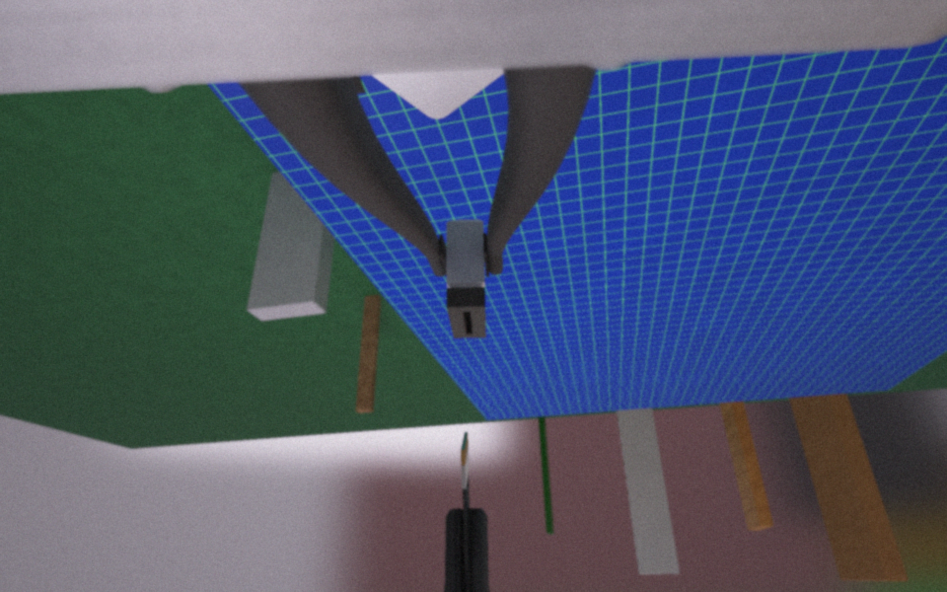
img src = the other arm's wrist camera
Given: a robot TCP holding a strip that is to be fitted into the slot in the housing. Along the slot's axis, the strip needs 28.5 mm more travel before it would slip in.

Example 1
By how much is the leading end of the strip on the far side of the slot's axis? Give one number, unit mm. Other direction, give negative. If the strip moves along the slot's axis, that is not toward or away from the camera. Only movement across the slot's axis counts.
15.8
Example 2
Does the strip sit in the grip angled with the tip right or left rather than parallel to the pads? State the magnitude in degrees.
6 degrees right
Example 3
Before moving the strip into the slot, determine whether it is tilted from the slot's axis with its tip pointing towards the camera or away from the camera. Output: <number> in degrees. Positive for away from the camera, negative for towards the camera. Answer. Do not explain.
-18
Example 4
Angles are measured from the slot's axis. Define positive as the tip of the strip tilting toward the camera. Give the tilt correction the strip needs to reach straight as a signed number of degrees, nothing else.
-18
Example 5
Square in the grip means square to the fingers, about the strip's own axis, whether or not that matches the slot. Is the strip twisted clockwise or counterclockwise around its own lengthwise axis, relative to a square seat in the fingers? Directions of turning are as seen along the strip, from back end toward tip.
clockwise
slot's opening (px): [468, 323]
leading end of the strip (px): [464, 440]
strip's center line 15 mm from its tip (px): [466, 495]
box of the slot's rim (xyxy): [463, 311, 472, 334]
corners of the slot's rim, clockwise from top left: [463, 312], [470, 311], [472, 334], [466, 334]
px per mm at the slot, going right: 3.8
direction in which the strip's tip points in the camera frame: [-0.03, -1.00, 0.01]
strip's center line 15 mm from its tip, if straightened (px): [465, 498]
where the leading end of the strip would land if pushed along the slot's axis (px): [463, 339]
